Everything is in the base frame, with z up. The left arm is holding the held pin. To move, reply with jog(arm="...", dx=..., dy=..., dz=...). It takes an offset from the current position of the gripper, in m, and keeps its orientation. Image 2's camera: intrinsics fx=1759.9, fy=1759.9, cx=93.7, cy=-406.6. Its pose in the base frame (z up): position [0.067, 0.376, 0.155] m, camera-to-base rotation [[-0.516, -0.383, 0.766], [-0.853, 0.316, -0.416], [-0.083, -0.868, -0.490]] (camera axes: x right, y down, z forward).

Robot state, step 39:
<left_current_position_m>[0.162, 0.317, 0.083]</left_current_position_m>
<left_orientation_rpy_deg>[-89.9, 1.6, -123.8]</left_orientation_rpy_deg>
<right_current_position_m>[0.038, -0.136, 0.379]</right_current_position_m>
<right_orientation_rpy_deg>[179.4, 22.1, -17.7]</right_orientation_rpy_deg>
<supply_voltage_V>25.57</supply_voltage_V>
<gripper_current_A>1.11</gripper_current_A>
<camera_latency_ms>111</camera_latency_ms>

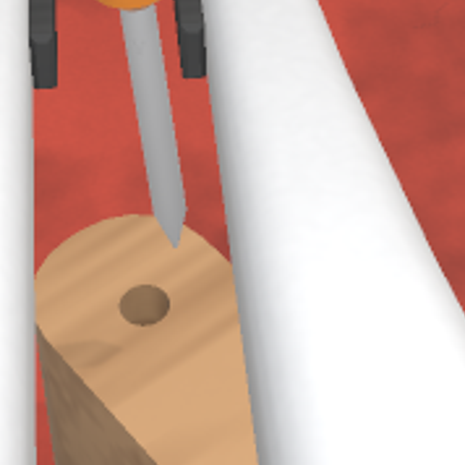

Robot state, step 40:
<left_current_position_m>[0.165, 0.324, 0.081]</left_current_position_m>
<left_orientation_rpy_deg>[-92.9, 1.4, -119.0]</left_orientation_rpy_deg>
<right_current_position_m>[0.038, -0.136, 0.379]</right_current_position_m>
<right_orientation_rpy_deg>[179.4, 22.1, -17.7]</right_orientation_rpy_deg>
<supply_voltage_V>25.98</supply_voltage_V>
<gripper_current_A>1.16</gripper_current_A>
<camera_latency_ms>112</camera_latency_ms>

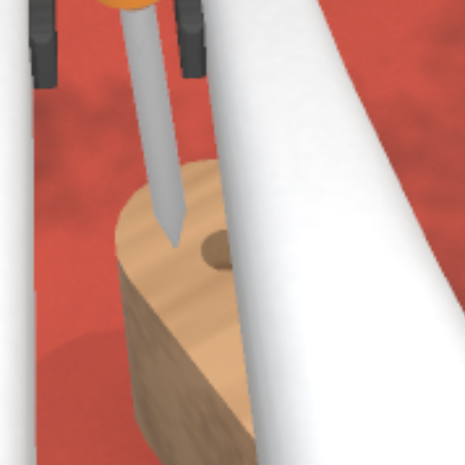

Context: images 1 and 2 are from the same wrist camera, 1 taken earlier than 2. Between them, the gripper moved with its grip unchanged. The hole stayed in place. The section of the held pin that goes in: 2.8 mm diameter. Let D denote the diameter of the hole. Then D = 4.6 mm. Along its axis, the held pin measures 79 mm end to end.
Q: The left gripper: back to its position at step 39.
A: jog(arm="left", dx=-0.003, dy=-0.007, dz=0.002)

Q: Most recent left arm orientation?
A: [-92.9, 1.4, -119.0]

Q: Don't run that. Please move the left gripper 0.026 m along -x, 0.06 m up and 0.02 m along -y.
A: jog(arm="left", dx=-0.026, dy=-0.020, dz=0.060)
